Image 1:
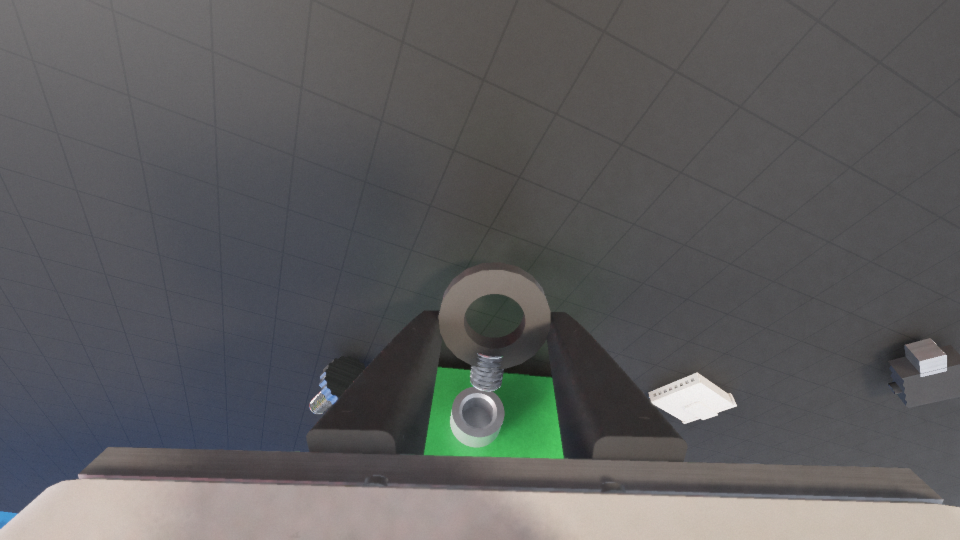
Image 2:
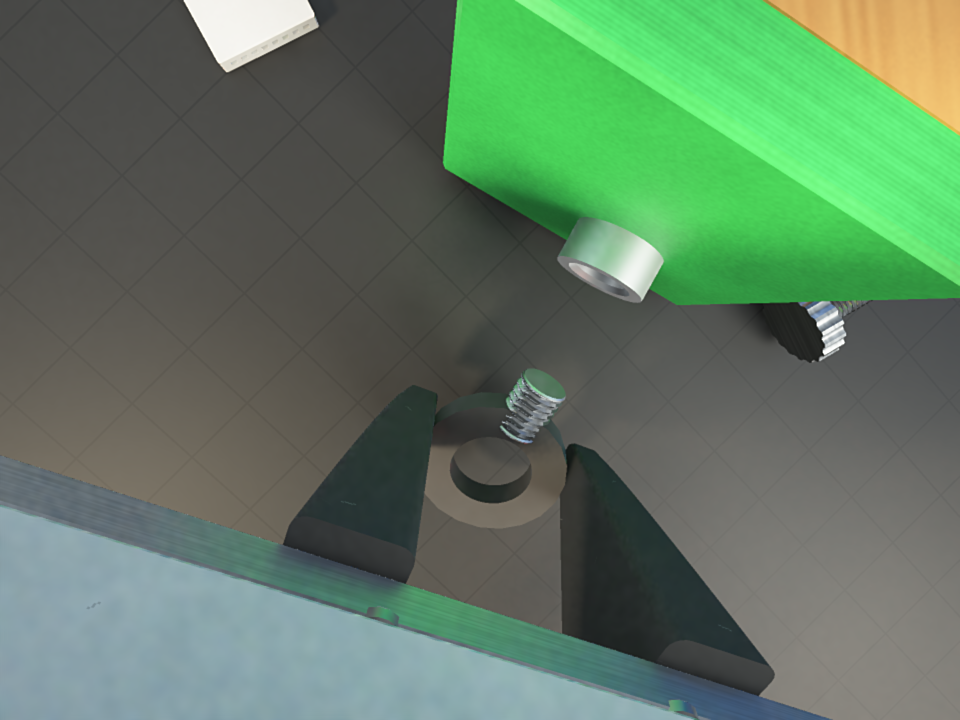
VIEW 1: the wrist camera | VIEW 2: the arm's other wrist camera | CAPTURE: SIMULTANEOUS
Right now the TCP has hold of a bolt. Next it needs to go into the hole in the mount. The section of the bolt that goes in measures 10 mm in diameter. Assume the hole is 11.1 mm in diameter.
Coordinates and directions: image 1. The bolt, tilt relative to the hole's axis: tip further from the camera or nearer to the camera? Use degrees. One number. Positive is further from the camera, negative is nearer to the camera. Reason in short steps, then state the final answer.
If it were straight, the bolt would be seen about 30° from end-on
It's seen about 54° from end-on
Its back end leans 54 - 30 = 24° further from the camera, so its tip points nearer to the camera
So: -24

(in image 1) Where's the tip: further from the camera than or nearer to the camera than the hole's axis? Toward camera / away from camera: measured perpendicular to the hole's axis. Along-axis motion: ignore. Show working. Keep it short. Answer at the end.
Image 1: tip at (485, 381), hole at (478, 410)
Image 2: tip at (545, 383), hole at (598, 279)
Let g be the gap along the axis, d the offset away from image 1's camera, and s the offset to the right in image 1
s ≈ 0.0 mm
In image 1 it looks 8.6 mm out along the axis: 0.45 g + 0.89 d = 8.6
In image 2 it looks 22.0 mm out along the axis: 0.98 g + 0.17 d - 0.08 s = 22.0
Solving: g = 22.8 mm, d = -1.8 mm
So: Nearer
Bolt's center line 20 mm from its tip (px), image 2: (496, 455)
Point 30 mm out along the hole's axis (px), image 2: (524, 413)
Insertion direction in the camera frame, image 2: [0.48, -0.88, -0.03]
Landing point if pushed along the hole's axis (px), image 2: (602, 280)
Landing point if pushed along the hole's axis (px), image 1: (477, 415)
